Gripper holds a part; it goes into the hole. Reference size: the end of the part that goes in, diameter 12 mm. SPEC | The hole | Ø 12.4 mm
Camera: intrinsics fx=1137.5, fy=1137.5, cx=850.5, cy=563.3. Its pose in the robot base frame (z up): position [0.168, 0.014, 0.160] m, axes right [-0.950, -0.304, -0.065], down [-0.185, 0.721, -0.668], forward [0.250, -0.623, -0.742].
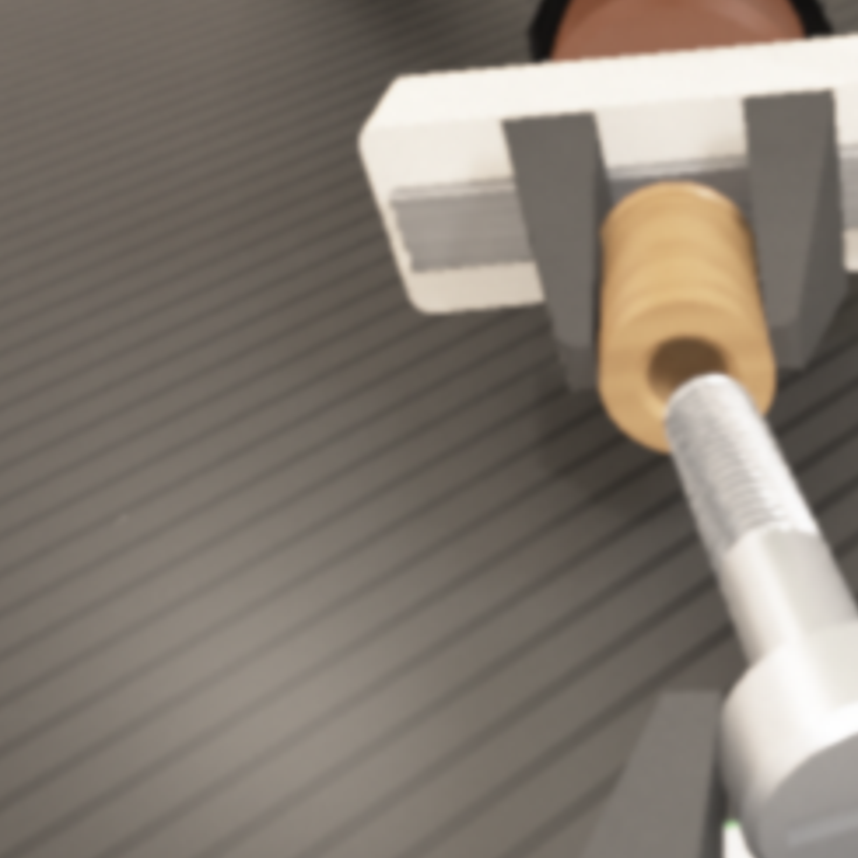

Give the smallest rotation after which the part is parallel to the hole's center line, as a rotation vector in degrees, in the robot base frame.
[-1, 1, -9]

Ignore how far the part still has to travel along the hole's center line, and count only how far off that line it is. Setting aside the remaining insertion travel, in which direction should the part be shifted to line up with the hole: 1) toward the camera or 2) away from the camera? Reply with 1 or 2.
2

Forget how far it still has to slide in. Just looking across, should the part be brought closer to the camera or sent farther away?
farther away

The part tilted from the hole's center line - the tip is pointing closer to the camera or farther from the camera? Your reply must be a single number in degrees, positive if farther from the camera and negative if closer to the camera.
1.2

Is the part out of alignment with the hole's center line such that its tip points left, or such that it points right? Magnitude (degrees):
Left, 9.1 deg

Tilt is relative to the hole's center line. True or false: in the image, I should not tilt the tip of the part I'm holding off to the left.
True

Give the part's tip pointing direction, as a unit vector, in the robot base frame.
[0.59, -0.80, -0.14]

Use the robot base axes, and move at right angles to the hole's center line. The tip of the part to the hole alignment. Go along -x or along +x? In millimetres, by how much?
+x, 2.3 mm
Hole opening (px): [688, 380]
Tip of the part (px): [709, 416]
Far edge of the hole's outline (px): [691, 416]
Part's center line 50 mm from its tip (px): [822, 680]
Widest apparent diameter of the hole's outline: 83 px
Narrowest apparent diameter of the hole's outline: 72 px
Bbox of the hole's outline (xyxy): [646, 343, 729, 416]
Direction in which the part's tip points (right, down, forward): [-0.30, -0.59, 0.75]
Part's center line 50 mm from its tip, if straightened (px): [738, 702]
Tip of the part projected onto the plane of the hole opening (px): [698, 317]
